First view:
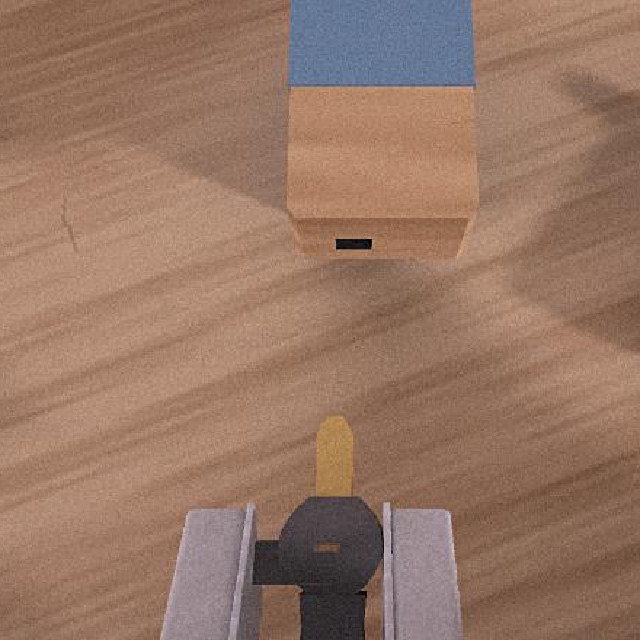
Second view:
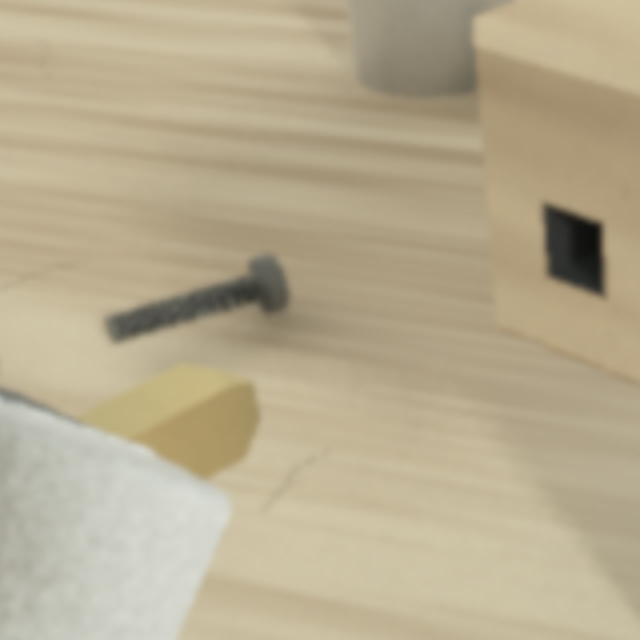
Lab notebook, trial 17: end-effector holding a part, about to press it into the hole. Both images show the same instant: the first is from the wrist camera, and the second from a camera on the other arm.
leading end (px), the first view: [335, 417]
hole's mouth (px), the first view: [353, 244]
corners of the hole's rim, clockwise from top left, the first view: [335, 238], [372, 238], [371, 249], [336, 249]
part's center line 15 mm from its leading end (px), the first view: [333, 549]
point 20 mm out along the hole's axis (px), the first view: [353, 400]
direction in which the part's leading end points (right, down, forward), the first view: [0.00, -0.95, 0.32]
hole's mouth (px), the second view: [574, 250]
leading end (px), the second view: [244, 394]
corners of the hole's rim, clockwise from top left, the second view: [541, 200], [603, 222], [607, 299], [546, 277]
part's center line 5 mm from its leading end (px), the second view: [166, 435]
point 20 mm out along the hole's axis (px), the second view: [302, 387]
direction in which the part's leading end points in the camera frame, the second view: [0.71, -0.45, 0.55]
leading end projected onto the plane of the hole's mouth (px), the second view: [546, 244]
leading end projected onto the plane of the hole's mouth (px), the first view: [337, 244]

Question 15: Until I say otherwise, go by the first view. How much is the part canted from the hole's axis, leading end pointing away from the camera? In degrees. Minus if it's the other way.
-1

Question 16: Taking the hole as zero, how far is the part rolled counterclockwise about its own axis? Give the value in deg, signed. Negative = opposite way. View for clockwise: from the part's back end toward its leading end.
2
